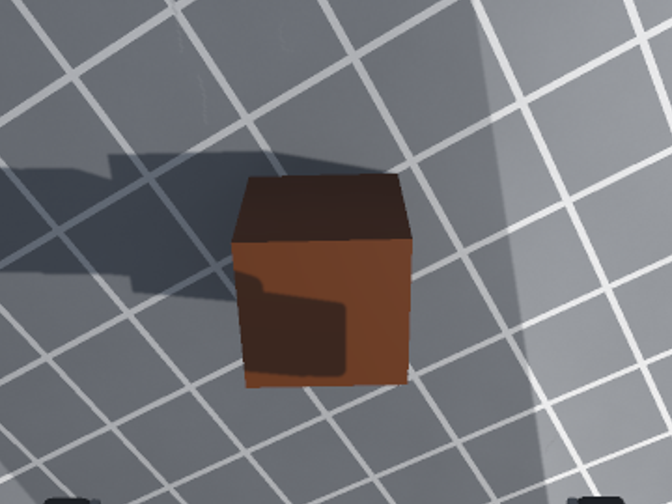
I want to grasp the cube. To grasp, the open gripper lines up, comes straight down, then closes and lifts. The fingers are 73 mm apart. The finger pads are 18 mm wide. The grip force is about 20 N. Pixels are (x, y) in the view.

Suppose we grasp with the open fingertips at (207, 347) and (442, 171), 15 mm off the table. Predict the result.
It's held firmly, and lifts cleanly.
